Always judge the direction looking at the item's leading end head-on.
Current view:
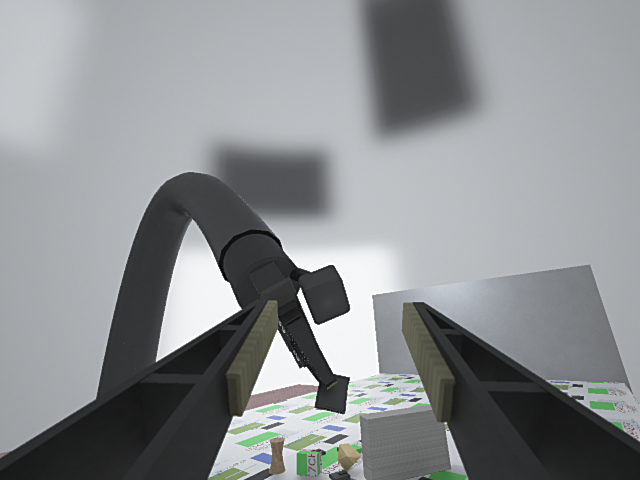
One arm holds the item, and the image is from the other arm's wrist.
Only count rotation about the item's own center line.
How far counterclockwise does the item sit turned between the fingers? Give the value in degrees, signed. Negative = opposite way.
-22.6
